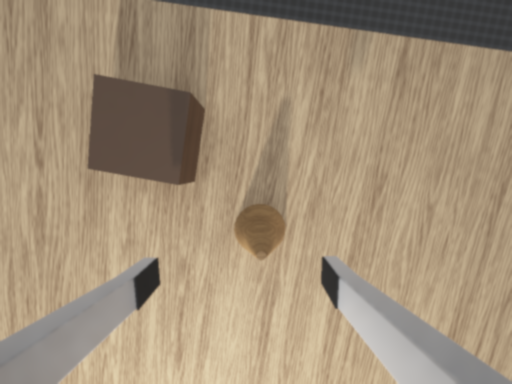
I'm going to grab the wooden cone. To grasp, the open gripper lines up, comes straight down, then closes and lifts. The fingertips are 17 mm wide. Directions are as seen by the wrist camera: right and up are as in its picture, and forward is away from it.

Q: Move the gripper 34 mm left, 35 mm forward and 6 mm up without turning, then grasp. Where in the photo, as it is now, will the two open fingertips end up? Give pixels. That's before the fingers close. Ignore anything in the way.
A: [139, 243] and [261, 243]

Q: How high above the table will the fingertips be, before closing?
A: 32 mm

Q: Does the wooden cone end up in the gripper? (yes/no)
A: no

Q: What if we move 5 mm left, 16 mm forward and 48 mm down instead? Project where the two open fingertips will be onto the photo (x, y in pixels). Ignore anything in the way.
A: [165, 331] and [305, 331]

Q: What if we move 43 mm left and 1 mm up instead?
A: [86, 269] and [247, 268]
